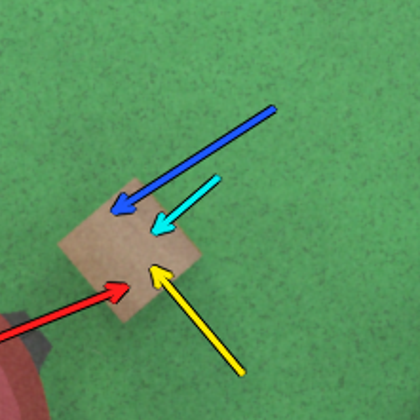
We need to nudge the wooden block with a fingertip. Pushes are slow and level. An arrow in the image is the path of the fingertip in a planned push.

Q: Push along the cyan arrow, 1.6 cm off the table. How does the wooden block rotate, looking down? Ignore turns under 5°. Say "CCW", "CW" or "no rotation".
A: no rotation
